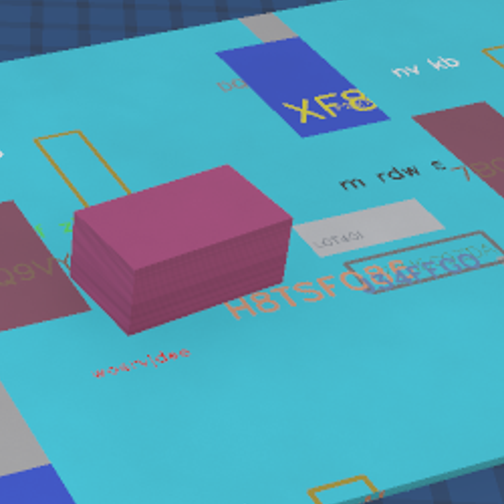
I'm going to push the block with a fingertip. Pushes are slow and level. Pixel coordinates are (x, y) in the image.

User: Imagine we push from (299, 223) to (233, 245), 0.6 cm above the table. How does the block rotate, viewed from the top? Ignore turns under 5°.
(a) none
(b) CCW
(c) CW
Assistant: a
